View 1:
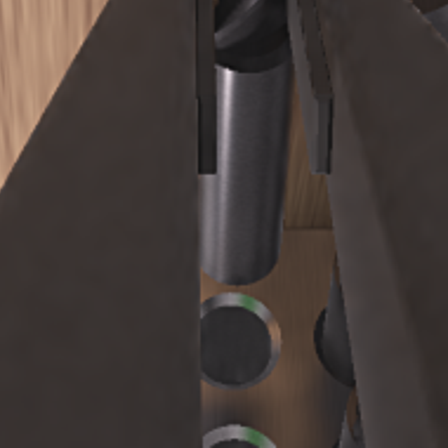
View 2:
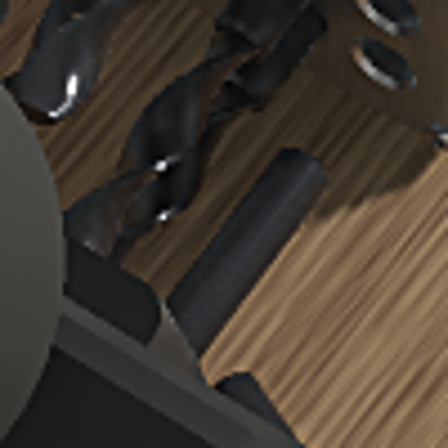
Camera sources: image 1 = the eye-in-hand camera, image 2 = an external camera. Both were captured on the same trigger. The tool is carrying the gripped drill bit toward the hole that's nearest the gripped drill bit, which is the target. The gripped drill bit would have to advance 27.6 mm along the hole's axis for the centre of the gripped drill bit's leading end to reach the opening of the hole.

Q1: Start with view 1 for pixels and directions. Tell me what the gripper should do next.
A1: It's lined up and straight, so push it straight in.
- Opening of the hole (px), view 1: [232, 340]
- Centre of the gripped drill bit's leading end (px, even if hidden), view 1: [236, 248]
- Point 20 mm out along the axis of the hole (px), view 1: [235, 275]
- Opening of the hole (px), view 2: [383, 64]
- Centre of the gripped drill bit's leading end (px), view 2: [307, 165]
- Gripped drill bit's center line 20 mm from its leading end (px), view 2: [250, 241]
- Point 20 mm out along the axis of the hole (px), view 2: [328, 136]
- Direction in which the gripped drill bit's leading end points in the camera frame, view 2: [0.58, -0.70, 0.42]
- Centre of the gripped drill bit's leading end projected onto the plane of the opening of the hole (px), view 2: [383, 64]
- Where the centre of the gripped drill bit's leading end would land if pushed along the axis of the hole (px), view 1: [232, 340]
